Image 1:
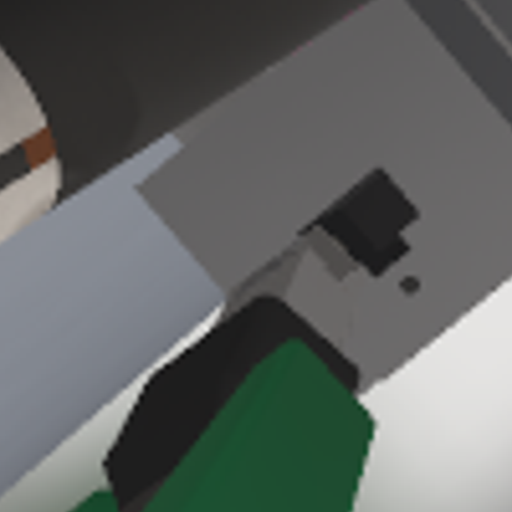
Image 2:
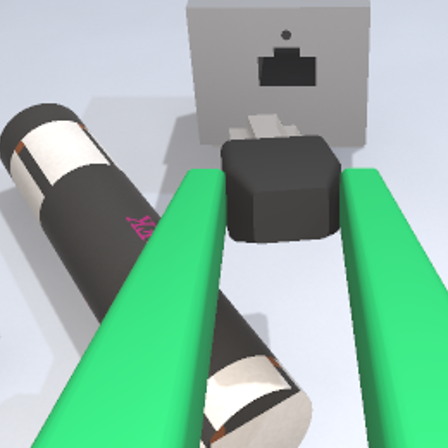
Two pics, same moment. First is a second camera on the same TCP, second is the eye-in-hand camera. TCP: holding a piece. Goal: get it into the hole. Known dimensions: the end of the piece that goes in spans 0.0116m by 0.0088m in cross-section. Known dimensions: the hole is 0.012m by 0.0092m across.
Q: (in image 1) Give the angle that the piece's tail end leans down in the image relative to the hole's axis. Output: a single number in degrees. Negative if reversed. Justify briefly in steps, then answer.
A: Tip at (301, 278)
10 mm back along its center line: (271, 342)
If it were straight, that would be at (263, 304)
The difference has a component of 39.4 px down in the image
At about 11.01 px/mm, that's 39.4 / 11.01 = 3.6 mm
Its tail end leans asin(3.6 / 10) = 21° that way, so its tip points up in the image
Answer: 21
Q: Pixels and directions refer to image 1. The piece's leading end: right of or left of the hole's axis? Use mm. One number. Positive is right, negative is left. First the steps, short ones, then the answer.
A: Tip at (301, 278), hole at (359, 224)
Gap along the axis ≈ 28.8 mm
Pushed straight in, it lands at (390, 218)
Its miss has a component of 31.4 px right
Scale that way ≈ 9.12 px/mm
Offset = 31.4 / 9.12 = 3.4 mm
Answer: 3.4
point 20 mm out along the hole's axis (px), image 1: (296, 264)
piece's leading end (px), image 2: (262, 144)
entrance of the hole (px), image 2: (287, 71)
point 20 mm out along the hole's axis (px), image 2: (282, 124)
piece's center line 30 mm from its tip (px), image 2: (288, 208)
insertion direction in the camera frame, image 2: [0.04, -0.53, 0.85]
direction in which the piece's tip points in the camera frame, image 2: [-0.16, -0.24, 0.96]
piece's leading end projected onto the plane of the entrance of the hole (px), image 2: (272, 64)
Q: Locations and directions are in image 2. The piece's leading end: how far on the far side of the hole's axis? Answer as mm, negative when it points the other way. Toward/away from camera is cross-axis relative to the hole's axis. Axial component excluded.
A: -1.3
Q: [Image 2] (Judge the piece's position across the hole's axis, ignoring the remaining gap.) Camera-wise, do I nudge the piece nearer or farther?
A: farther
